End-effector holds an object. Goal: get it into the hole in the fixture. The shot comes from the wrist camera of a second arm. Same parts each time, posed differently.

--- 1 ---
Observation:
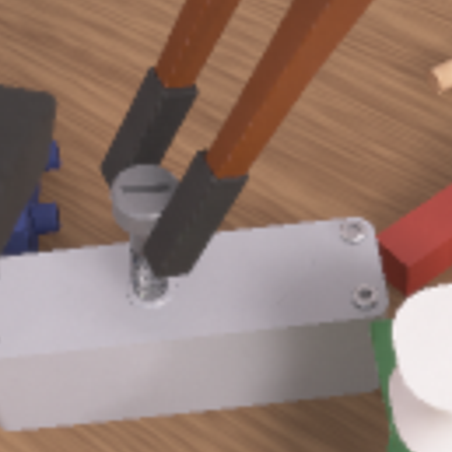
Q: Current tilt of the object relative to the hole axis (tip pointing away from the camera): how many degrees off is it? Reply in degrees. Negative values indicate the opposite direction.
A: +5
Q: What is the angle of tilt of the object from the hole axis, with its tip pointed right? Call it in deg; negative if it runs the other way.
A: -6
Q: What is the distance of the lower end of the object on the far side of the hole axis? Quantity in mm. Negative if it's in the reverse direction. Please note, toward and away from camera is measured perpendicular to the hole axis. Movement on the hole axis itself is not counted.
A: -3.1
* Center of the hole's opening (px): (150, 285)
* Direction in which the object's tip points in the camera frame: [-0.05, 0.54, 0.84]

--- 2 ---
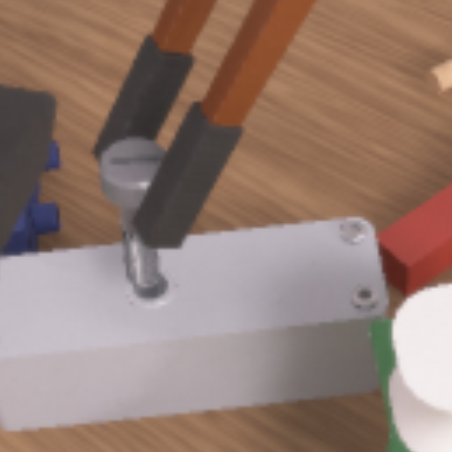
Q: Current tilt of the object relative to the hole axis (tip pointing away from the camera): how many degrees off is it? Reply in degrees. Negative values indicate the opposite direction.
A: -1
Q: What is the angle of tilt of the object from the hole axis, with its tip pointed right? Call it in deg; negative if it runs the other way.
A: -5
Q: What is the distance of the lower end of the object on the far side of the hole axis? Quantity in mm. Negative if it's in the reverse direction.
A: -5.3
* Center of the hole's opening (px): (150, 285)
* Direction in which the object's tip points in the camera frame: [-0.01, 0.63, 0.78]

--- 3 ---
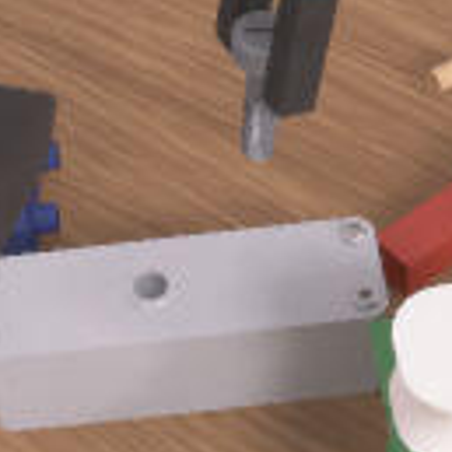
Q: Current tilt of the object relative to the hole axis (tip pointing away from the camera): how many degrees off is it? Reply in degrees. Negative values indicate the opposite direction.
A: +2
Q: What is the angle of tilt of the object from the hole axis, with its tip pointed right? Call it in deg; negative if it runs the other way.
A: -6
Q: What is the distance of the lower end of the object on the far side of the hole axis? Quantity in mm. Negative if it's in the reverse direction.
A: +15.8
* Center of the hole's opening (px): (150, 285)
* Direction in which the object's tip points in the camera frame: [-0.05, 0.58, 0.81]

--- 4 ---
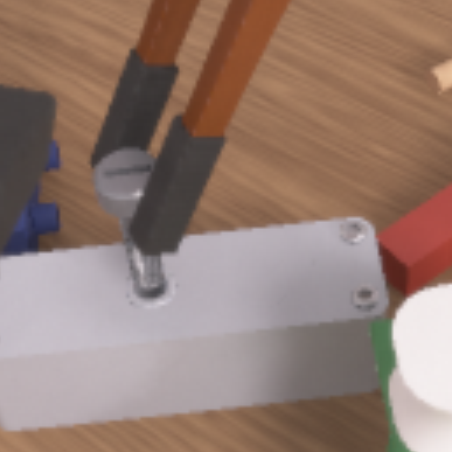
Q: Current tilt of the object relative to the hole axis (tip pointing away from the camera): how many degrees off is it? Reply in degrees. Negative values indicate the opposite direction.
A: 0
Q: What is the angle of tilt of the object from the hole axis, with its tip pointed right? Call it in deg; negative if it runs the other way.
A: 0
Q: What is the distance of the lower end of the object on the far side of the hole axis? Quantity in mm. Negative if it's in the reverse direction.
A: 0.0
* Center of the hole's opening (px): (150, 285)
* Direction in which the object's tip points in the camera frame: [0.06, 0.60, 0.80]

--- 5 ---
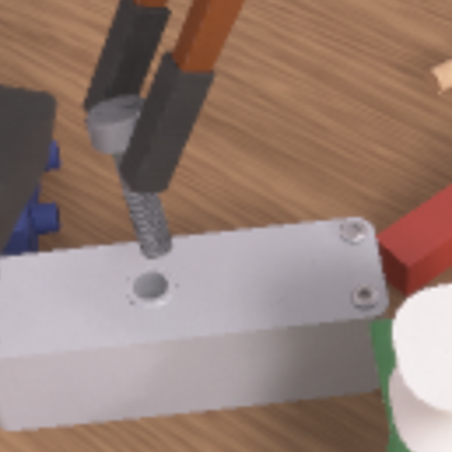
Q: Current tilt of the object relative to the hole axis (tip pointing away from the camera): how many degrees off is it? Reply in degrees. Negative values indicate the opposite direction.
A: -19
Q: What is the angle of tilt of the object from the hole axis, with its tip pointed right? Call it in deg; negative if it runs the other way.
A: +4
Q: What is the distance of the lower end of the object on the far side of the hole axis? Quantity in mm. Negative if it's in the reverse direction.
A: +0.6
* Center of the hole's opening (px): (150, 285)
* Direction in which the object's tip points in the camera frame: [0.20, 0.80, 0.56]

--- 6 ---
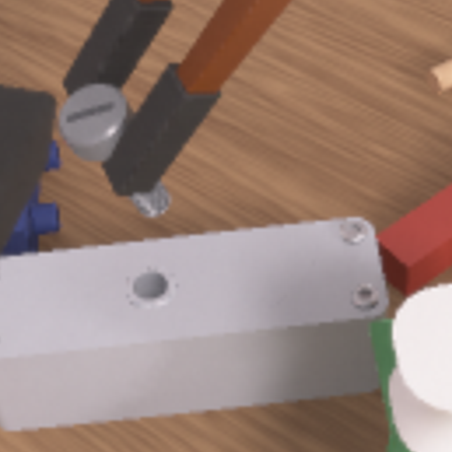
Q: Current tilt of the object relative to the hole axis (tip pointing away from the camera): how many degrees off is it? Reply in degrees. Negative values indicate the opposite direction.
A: +8
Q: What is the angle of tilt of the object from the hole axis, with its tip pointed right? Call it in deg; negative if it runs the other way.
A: +15
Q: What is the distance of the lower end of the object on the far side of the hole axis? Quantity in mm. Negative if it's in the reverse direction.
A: +1.3
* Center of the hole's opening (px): (150, 285)
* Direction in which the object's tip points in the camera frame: [0.28, 0.42, 0.86]

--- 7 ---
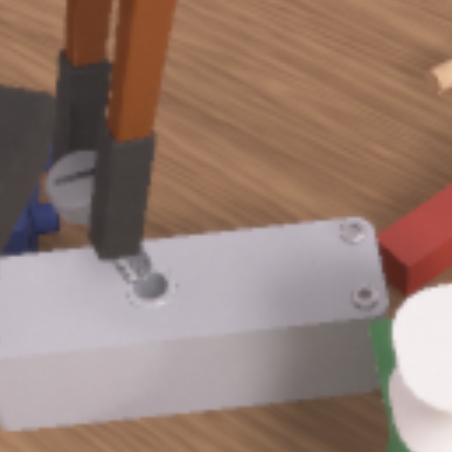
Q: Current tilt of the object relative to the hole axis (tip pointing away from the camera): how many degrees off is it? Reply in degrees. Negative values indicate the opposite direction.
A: +3
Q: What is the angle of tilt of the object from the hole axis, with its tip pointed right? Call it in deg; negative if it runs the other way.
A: +13
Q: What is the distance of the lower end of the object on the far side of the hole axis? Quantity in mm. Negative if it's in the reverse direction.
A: -3.5
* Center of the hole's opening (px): (150, 285)
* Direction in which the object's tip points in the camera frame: [0.26, 0.50, 0.83]

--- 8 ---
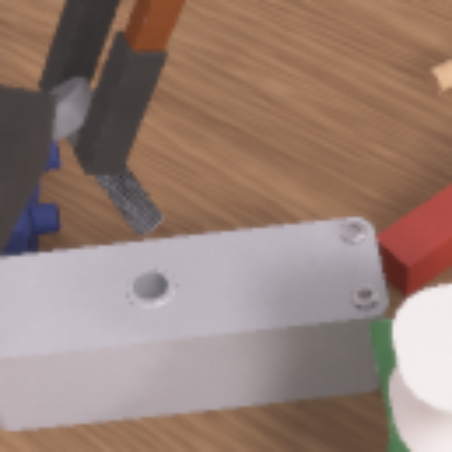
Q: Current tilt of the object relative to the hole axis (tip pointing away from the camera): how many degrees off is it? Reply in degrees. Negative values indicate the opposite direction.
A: -26
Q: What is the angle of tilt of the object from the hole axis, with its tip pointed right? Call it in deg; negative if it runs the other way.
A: +23
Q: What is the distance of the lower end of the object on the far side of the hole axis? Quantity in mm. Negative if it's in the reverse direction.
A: +0.9
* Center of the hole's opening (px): (150, 285)
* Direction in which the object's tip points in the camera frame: [0.51, 0.73, 0.45]
